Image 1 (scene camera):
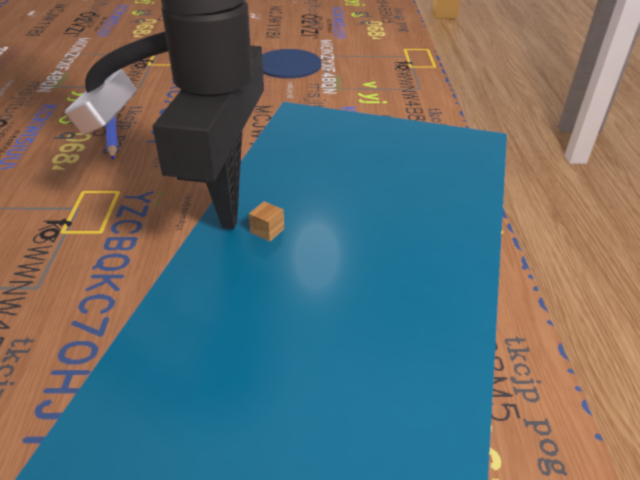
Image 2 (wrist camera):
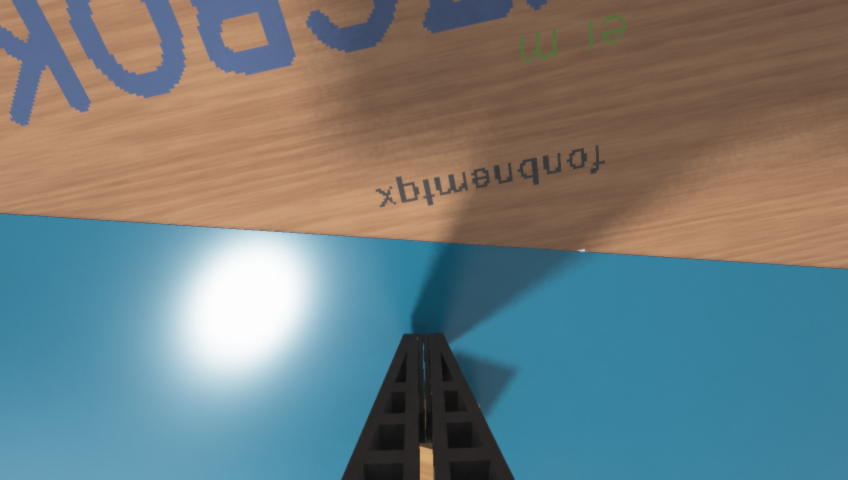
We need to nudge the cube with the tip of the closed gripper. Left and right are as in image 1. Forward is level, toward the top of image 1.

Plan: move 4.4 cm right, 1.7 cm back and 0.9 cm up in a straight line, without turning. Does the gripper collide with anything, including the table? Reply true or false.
true
